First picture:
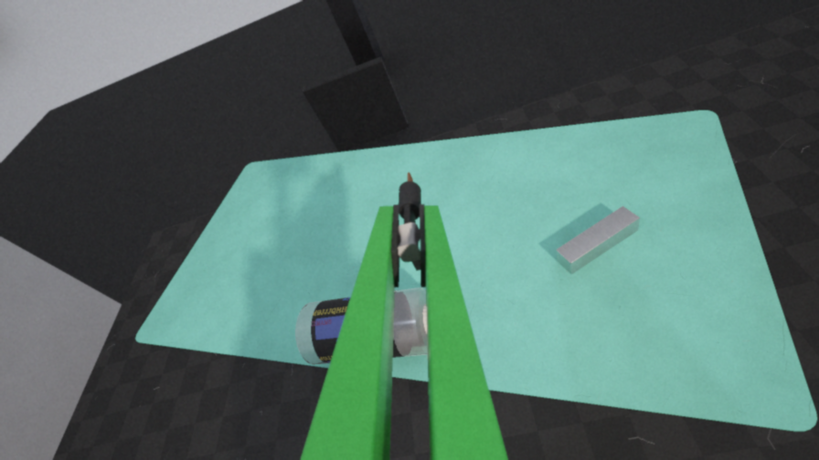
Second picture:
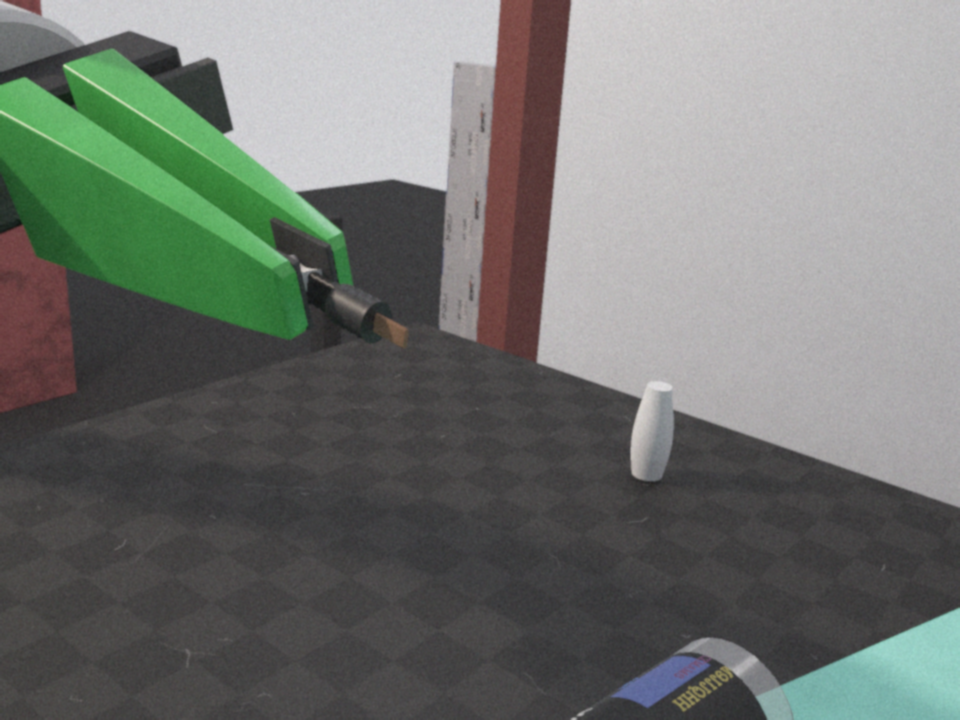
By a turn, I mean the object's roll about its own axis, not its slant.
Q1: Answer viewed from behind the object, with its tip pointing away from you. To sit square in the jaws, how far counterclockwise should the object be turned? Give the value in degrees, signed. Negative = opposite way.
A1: -18
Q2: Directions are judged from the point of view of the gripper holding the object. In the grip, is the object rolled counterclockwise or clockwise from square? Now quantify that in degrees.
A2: 18 degrees counterclockwise
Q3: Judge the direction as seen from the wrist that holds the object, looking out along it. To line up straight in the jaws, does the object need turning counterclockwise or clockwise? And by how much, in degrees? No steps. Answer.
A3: 18 degrees clockwise
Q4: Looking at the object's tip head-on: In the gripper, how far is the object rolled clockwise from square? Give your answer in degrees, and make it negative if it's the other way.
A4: +18
